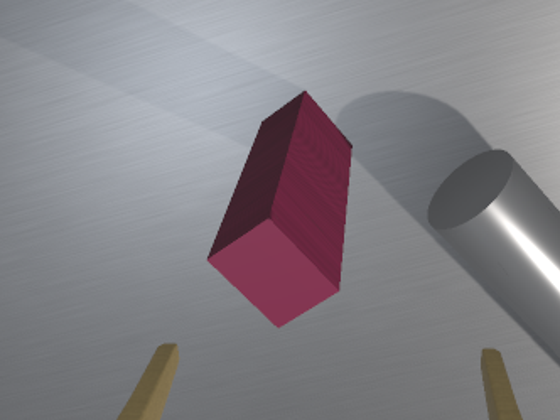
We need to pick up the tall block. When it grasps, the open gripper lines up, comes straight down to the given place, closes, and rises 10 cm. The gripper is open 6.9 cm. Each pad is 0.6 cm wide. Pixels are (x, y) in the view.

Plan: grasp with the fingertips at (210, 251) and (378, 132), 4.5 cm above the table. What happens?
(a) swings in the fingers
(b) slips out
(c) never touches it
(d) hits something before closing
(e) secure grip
e
